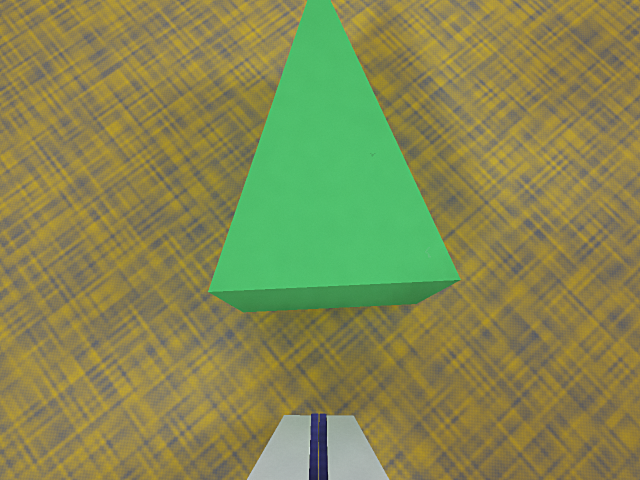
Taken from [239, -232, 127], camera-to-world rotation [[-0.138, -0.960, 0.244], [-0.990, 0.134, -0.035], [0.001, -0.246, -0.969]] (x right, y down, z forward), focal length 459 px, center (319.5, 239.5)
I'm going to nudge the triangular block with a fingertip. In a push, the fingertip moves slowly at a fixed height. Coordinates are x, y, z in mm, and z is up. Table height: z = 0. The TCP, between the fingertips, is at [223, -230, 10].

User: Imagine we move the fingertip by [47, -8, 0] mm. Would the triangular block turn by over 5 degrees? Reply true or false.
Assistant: false

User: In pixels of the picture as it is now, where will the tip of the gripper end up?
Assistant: [325, 232]

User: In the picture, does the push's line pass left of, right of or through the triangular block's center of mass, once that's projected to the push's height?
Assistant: Through it

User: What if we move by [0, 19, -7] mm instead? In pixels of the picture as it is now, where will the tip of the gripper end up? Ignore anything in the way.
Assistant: [242, 433]

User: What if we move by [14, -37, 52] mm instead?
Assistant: [572, 337]

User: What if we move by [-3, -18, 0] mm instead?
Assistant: [397, 426]
